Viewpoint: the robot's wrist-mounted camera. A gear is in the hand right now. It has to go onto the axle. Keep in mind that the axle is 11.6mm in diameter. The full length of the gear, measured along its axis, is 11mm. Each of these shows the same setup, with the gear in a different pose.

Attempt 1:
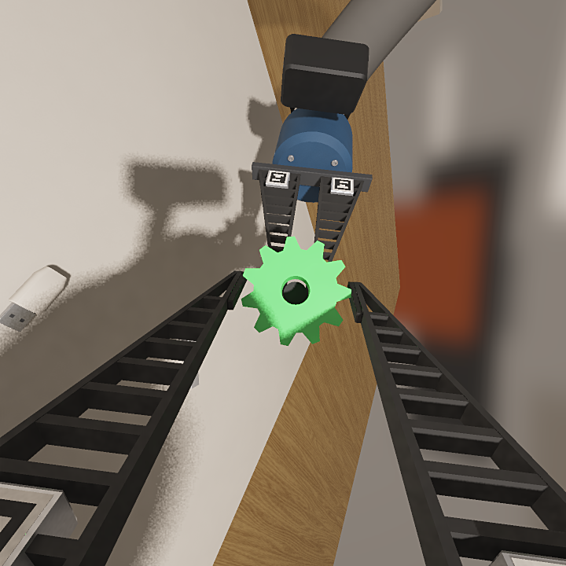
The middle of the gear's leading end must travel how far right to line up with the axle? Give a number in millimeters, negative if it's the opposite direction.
0.0
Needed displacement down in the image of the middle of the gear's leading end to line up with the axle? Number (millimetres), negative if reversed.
0.0
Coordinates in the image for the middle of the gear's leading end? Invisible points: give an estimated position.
[295, 292]
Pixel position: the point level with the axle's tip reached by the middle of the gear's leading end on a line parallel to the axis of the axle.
[295, 293]
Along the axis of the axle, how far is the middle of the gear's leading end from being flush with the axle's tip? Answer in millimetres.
Hard to tell from nearly end-on: probably 2 to 16 mm. A look from the side would help.

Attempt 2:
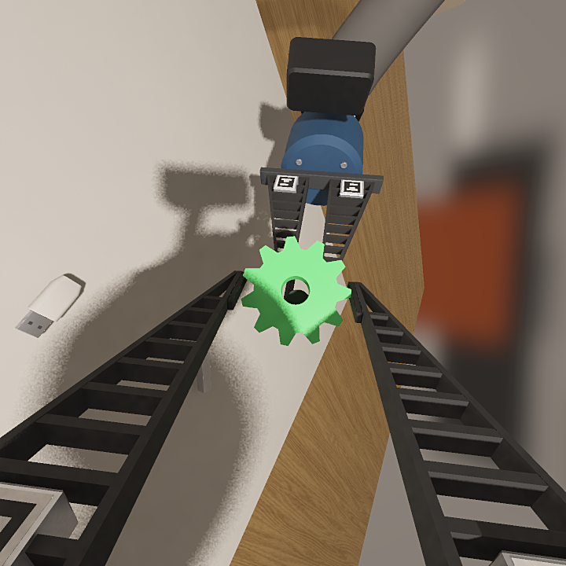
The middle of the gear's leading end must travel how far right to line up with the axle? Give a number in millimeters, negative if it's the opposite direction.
0.9
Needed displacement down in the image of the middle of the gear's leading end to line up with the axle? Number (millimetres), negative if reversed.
4.1
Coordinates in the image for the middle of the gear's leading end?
[295, 292]
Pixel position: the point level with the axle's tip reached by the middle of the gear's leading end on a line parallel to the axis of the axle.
[295, 293]
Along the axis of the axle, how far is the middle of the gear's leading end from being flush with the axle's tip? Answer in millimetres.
Hard to tell from nearly end-on: probably 0 to 14 mm. A look from the side would help.

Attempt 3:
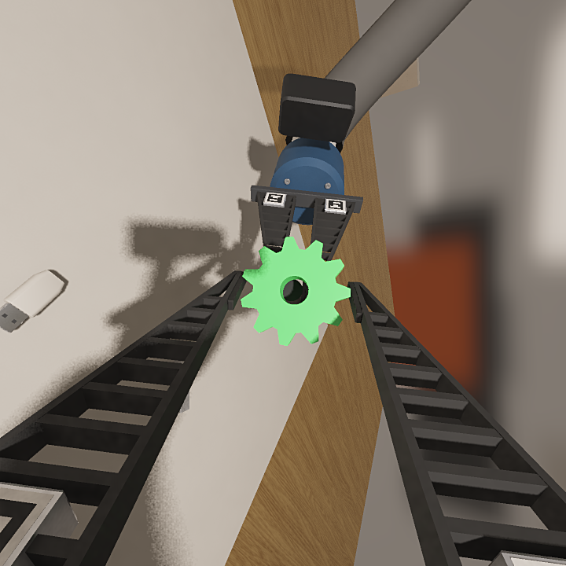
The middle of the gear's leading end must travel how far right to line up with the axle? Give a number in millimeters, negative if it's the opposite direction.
-2.3
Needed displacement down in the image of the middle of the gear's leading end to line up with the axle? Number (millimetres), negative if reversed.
-3.2
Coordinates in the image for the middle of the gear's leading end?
[296, 292]
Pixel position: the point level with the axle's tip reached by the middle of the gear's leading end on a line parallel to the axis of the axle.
[295, 296]
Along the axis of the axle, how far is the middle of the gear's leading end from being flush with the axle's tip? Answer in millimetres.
Hard to tell from nearly end-on: probably 3 to 18 mm. A look from the side would help.

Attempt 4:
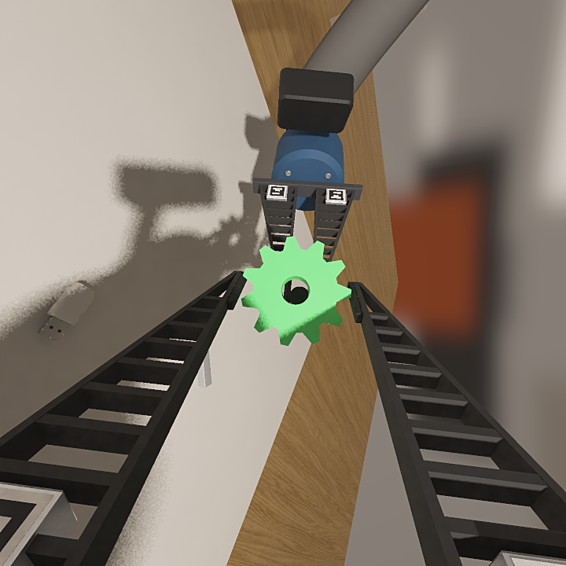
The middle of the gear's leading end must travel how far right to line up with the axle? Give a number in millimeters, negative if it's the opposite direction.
2.6
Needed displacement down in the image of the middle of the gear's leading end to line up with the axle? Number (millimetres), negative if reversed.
0.1
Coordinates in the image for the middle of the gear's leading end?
[295, 292]
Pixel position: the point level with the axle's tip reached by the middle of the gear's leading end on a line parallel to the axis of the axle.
[295, 296]
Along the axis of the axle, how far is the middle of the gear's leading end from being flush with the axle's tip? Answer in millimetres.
Hard to tell from nearly end-on: probably 23 to 41 mm. A look from the side would help.

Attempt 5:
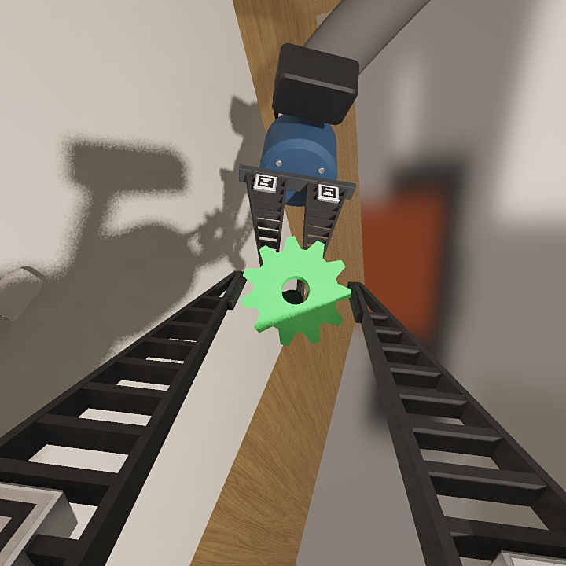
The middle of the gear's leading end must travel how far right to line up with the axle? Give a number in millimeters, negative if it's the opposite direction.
-0.4
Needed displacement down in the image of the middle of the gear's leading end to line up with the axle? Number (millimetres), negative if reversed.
3.6
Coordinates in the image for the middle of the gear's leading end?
[295, 292]
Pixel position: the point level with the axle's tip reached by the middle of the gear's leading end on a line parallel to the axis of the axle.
[292, 293]
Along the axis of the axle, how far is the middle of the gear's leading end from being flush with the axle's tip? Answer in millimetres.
Hard to tell from nearly end-on: probably 7 to 22 mm. A look from the side would help.

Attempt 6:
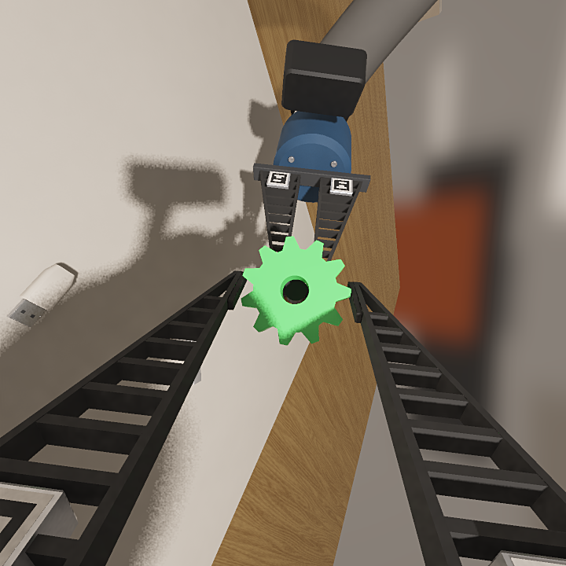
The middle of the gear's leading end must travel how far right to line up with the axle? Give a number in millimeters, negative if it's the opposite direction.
0.1
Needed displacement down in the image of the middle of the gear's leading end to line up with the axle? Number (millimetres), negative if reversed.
-2.4
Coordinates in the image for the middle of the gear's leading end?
[295, 292]
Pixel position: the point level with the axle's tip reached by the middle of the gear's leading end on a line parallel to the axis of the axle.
[295, 294]
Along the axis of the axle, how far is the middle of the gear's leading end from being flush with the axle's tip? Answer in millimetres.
Hard to tell from nearly end-on: probably 7 to 23 mm. A look from the side would help.

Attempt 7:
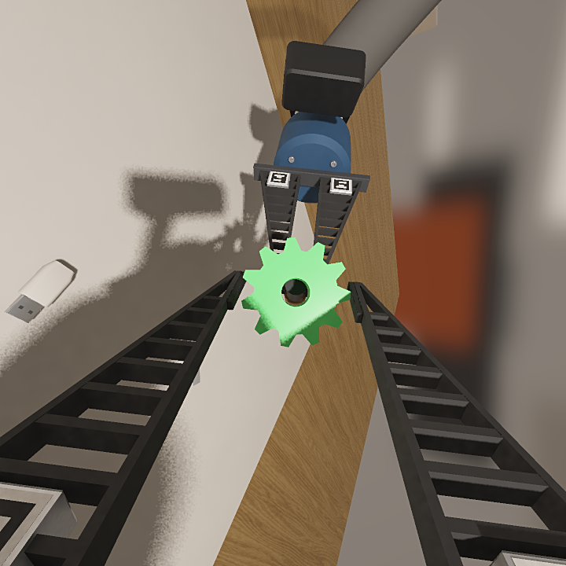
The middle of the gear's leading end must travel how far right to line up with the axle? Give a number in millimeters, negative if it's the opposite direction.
0.9
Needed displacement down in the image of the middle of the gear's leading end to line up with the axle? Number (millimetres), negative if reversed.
-5.3
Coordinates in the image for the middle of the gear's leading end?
[294, 292]
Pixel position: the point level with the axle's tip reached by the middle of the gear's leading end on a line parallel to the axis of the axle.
[294, 294]
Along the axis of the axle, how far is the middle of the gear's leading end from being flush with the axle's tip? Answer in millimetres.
Hard to tell from nearly end-on: probably 6 to 21 mm. A look from the side would help.

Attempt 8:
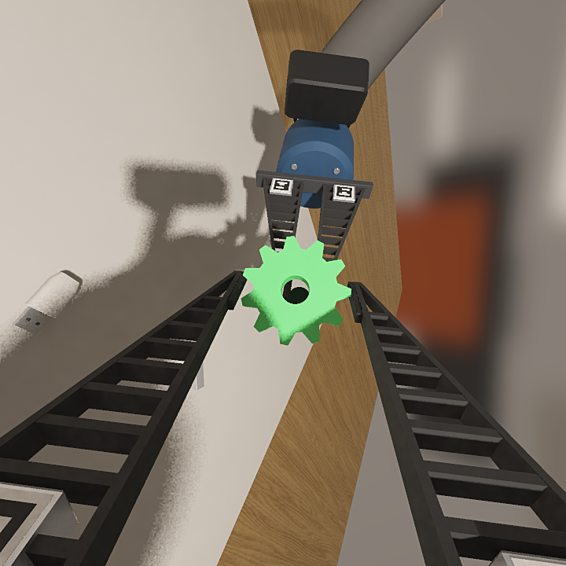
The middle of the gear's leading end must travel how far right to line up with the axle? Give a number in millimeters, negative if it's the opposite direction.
1.9
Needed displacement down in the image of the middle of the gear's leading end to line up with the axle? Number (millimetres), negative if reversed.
1.8
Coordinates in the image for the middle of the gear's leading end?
[295, 292]
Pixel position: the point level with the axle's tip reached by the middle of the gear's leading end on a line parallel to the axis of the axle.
[295, 294]
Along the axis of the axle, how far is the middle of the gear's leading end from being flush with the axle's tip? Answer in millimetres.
Hard to tell from nearly end-on: probably 8 to 24 mm. A look from the side would help.
